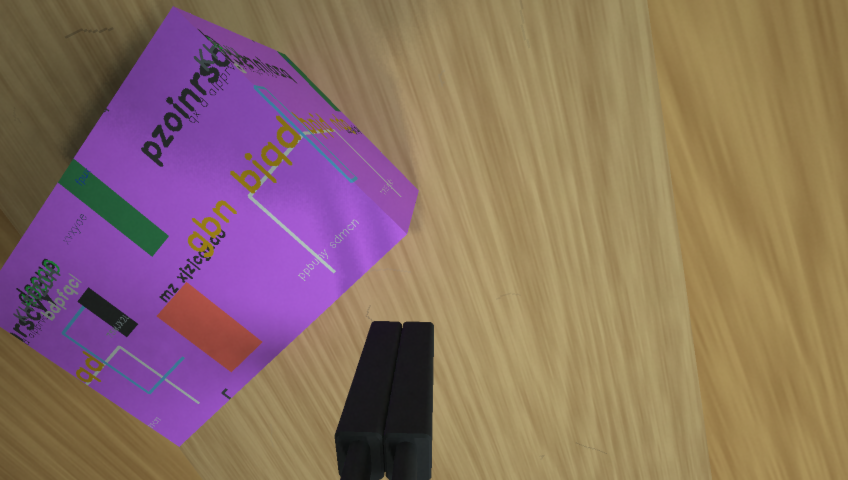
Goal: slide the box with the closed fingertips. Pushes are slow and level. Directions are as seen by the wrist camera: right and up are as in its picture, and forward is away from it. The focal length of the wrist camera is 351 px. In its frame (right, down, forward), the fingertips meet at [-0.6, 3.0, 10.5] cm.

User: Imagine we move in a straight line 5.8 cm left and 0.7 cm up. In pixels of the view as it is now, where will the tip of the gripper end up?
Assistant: [208, 315]

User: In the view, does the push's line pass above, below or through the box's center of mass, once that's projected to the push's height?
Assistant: Below it

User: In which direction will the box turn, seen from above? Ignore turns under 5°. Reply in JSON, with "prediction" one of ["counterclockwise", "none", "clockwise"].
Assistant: {"prediction": "clockwise"}

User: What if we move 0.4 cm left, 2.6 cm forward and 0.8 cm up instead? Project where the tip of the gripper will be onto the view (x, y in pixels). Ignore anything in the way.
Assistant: [395, 296]

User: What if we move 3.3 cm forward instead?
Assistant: [407, 315]

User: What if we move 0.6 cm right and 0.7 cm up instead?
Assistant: [422, 314]
